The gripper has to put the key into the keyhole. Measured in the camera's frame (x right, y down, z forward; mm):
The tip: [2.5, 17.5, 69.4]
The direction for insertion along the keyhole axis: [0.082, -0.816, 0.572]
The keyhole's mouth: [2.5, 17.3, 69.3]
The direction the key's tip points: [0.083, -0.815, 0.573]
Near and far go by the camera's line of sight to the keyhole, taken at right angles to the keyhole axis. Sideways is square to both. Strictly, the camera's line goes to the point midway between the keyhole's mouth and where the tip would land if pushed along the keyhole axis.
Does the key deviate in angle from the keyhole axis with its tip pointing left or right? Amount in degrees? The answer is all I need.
0°
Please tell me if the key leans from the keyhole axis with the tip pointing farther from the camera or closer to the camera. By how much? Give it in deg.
0°
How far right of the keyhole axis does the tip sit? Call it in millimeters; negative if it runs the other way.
0.0
